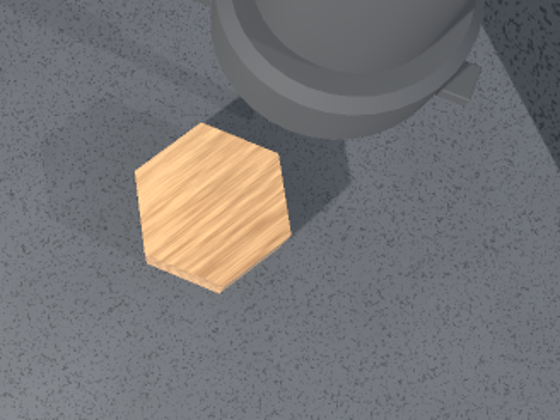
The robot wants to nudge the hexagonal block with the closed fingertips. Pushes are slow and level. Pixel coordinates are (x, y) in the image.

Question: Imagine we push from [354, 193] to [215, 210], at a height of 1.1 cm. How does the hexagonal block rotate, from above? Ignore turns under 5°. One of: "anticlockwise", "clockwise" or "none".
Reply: none
